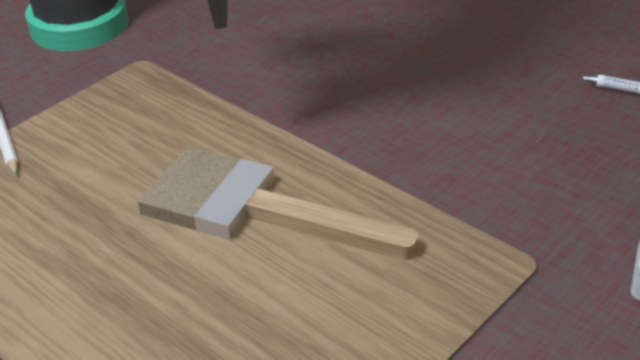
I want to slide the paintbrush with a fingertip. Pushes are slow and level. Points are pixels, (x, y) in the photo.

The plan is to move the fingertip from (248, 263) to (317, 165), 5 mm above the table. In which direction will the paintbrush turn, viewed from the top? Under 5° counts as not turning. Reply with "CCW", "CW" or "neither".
CCW
